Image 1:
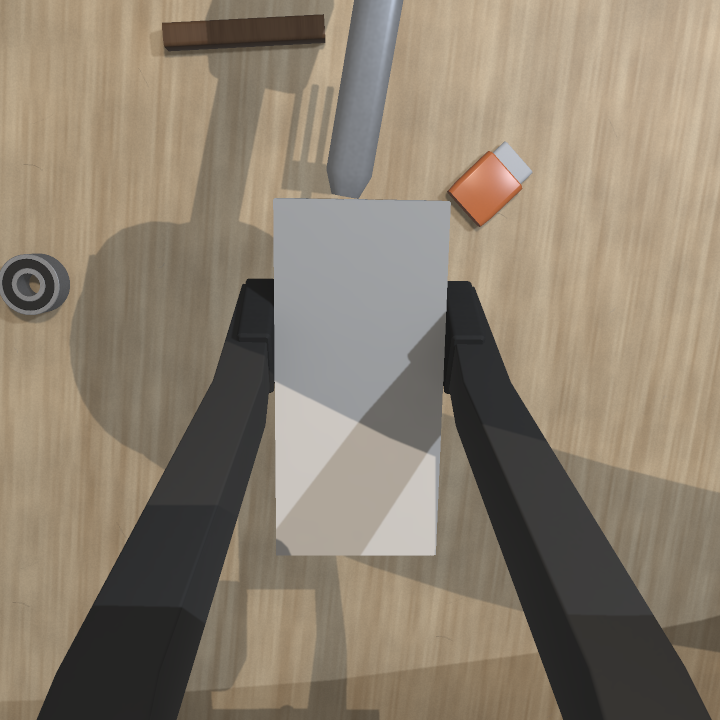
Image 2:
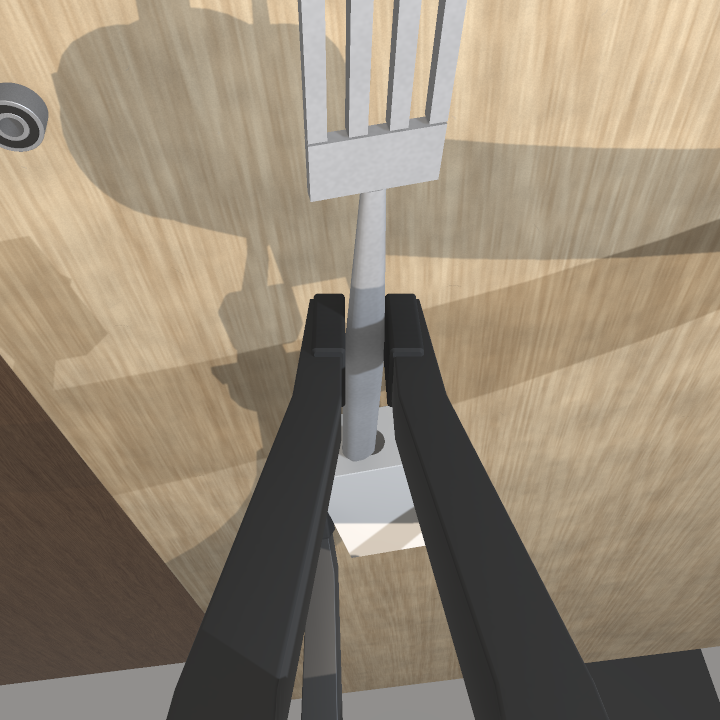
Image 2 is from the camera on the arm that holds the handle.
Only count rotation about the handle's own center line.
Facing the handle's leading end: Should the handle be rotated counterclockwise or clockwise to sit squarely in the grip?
counterclockwise
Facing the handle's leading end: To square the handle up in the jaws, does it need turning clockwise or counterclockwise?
counterclockwise
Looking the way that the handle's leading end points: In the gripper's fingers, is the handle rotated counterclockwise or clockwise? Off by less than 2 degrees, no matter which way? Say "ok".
counterclockwise
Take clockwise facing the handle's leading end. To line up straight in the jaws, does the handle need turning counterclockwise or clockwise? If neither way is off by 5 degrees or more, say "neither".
counterclockwise
